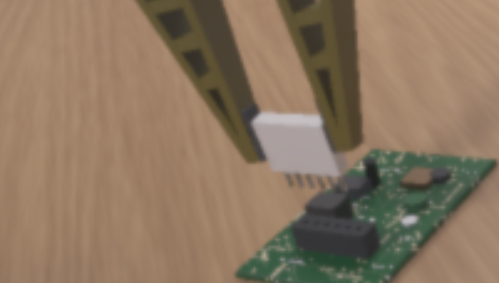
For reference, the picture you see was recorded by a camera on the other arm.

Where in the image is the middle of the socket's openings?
(332, 224)
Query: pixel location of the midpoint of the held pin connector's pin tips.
(318, 188)
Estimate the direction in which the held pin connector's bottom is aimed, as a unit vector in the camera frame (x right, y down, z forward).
[0.25, 0.76, 0.60]
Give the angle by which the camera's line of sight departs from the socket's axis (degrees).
62°
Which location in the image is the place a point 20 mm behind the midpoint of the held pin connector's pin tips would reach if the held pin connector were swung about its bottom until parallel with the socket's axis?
(299, 121)
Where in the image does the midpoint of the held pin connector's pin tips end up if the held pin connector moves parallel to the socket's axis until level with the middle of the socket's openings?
(327, 220)
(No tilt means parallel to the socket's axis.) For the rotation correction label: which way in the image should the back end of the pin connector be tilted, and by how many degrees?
Right, 6°
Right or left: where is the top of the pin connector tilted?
left
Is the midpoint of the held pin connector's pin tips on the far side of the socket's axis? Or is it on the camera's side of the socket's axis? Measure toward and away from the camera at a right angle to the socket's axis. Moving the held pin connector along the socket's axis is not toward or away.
Far side
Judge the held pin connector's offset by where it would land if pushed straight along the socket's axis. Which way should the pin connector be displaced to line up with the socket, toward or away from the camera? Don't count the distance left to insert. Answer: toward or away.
toward
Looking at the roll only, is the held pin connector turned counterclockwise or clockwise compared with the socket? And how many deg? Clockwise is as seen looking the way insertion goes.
Counterclockwise, 1°
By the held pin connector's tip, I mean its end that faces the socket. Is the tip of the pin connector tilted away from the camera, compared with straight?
Yes
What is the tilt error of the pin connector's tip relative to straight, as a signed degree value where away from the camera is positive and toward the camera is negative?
+6°
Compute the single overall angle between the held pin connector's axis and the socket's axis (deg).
8°
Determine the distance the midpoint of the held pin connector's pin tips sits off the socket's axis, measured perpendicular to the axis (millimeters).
3.1 mm
